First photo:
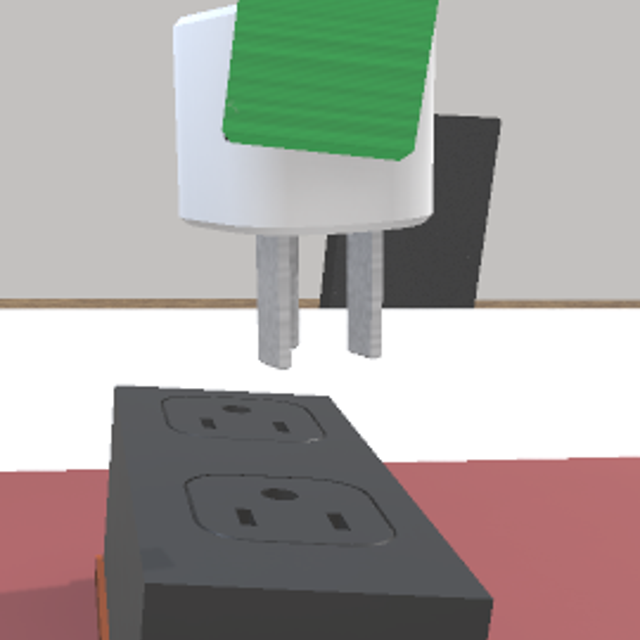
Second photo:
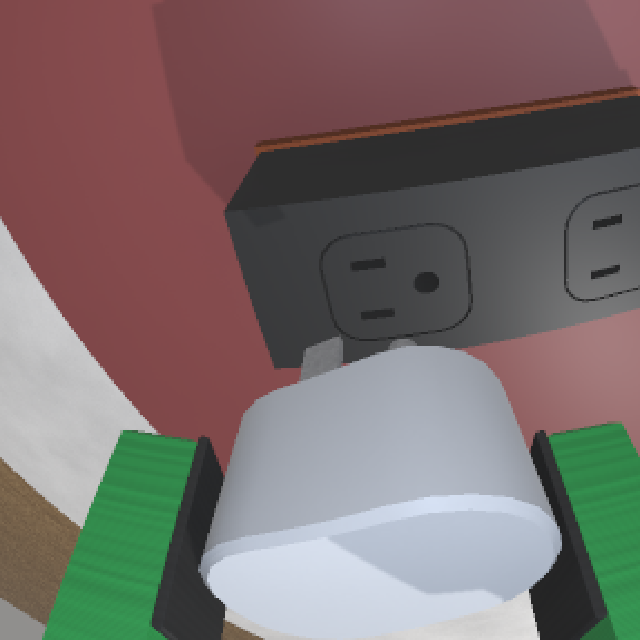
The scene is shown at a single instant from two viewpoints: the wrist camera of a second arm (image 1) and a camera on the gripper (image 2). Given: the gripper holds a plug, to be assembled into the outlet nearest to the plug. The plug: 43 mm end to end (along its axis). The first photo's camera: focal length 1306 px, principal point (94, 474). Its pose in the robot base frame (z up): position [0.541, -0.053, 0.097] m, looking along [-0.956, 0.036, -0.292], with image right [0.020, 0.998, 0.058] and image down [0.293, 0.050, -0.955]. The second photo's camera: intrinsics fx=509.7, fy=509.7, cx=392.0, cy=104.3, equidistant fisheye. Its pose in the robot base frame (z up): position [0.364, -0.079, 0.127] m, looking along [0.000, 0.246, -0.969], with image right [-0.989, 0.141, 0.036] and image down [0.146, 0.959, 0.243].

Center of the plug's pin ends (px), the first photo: (301, 355)
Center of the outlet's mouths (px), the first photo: (286, 507)
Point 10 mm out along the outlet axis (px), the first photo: (293, 438)
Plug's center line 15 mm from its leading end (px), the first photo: (300, 239)
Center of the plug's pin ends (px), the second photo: (370, 361)
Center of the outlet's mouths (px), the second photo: (397, 286)
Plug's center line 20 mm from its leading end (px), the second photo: (372, 445)
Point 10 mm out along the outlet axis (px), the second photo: (400, 316)
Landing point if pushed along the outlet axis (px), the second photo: (370, 285)
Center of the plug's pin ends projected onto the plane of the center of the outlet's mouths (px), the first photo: (284, 519)
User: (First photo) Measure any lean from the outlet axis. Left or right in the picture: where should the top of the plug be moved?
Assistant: Right
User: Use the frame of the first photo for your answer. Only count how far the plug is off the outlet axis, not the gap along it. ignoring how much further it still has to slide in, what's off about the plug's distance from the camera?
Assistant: it's too close
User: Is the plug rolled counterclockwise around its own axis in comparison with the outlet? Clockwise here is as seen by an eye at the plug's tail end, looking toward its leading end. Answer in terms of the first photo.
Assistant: Yes
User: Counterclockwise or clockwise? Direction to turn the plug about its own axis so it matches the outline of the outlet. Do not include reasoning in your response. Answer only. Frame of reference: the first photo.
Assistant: Clockwise
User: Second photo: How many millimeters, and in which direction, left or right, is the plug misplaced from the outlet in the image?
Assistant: 5.5 mm, left
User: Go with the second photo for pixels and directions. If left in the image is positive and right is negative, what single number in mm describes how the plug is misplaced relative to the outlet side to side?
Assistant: +5.5 mm
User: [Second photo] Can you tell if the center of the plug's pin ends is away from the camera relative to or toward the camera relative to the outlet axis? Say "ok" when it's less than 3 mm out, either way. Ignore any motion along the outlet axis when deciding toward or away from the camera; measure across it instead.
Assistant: ok
